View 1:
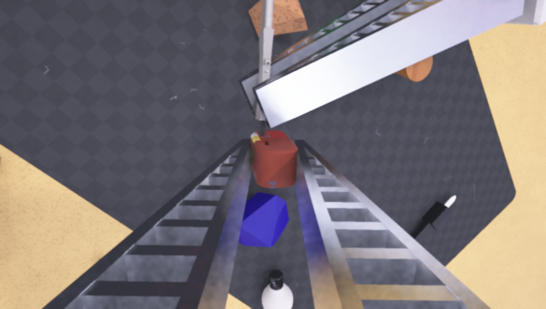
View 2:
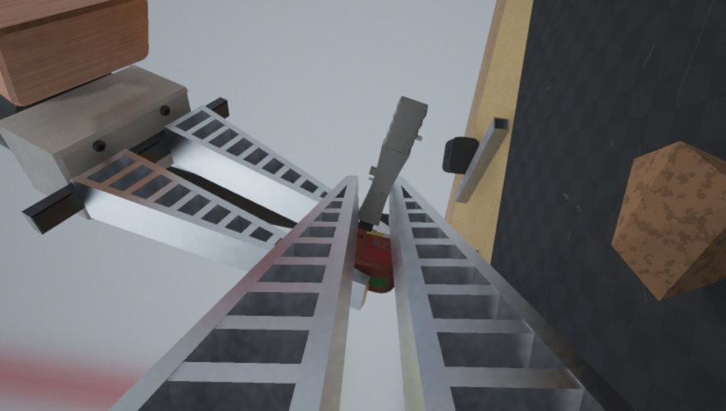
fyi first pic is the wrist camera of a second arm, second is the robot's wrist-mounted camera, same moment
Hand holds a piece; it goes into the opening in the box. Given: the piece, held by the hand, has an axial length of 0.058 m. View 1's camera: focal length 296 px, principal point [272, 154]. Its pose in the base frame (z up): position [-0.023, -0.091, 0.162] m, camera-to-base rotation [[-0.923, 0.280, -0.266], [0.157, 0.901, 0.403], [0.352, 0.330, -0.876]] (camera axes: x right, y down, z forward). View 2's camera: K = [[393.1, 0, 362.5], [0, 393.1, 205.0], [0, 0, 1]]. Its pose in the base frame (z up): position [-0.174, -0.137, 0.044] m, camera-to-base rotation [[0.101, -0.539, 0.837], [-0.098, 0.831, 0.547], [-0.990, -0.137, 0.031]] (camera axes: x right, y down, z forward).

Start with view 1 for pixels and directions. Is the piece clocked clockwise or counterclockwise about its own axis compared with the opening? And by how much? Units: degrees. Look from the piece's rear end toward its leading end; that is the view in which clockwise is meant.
Counterclockwise, 3 deg
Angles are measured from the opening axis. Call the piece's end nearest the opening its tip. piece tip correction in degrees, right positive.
2
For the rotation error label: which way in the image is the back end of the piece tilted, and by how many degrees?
Right, 2°
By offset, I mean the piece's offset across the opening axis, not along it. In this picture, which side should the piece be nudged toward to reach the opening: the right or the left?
It should be nudged toward the right.
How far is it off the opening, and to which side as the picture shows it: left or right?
2 mm to the left
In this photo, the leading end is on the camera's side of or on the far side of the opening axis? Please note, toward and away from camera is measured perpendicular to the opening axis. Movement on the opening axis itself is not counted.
Far side
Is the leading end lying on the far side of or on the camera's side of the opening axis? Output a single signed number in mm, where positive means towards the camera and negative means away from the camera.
-2
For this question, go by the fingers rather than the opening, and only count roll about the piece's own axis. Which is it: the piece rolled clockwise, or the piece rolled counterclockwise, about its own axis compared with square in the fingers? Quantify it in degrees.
Clockwise, 12 deg
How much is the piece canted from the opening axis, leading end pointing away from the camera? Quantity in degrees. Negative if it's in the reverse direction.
-12
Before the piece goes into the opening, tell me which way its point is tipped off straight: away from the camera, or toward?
Toward
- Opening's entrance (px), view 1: [266, 142]
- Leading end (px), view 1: [261, 135]
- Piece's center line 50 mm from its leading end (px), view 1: [267, 10]
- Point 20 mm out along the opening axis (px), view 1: [267, 95]
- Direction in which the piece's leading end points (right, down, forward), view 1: [-0.05, 0.98, 0.17]
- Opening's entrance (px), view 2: [356, 234]
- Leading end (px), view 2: [364, 228]
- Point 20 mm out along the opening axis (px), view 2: [358, 195]
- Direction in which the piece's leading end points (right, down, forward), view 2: [-0.22, 0.62, 0.76]
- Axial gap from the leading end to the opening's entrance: 2 mm
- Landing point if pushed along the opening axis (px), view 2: [363, 233]
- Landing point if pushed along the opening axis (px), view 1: [261, 140]
